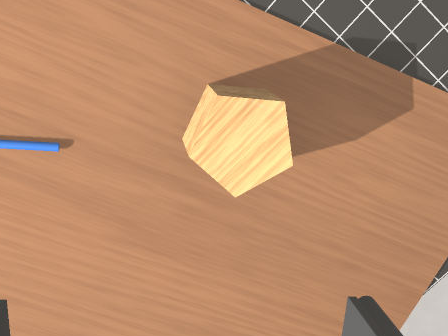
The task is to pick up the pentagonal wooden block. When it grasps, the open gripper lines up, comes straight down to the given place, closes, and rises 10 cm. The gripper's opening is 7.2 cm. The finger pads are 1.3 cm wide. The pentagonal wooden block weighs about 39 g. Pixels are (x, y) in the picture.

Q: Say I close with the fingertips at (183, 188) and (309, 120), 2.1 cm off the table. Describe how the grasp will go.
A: It's held firmly, and lifts cleanly.
